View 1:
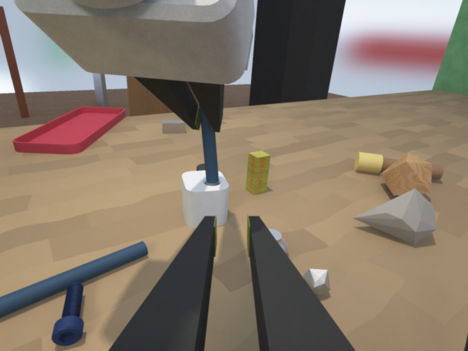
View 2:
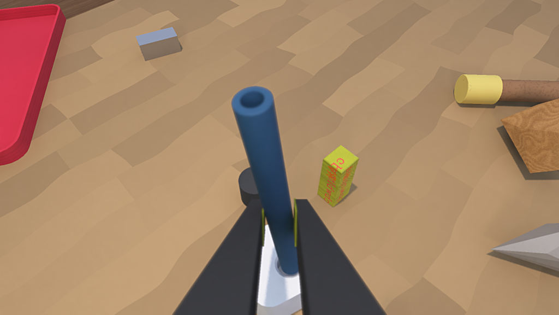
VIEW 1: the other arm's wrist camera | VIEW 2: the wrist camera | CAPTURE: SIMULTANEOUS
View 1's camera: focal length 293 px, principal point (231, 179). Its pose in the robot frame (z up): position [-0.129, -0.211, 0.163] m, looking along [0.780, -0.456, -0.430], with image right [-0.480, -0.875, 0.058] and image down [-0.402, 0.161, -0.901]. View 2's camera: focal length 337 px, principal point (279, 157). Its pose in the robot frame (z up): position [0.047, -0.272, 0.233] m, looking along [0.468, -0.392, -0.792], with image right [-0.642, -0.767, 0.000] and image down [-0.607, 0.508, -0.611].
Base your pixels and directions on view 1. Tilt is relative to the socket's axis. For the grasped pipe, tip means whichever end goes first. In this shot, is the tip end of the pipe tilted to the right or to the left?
It's tilted to the right.
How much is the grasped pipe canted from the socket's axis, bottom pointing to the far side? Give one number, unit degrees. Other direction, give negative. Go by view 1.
-2
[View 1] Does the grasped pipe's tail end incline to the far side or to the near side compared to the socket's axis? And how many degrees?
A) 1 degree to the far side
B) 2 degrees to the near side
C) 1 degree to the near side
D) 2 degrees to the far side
D
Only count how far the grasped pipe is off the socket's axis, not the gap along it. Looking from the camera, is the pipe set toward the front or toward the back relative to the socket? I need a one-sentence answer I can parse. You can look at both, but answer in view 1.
It is set toward the front.
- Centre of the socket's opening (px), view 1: (212, 182)
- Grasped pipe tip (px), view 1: (212, 180)
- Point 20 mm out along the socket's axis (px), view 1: (212, 162)
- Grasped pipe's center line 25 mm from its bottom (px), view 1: (210, 156)
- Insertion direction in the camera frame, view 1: [-0.06, 0.90, 0.43]
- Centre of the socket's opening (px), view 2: (289, 263)
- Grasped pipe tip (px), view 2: (290, 264)
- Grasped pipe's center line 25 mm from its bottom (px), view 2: (286, 247)
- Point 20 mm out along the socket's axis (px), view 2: (290, 249)
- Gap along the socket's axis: 2.0 mm
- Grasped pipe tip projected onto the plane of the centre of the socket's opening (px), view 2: (290, 265)
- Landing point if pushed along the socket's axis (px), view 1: (212, 182)
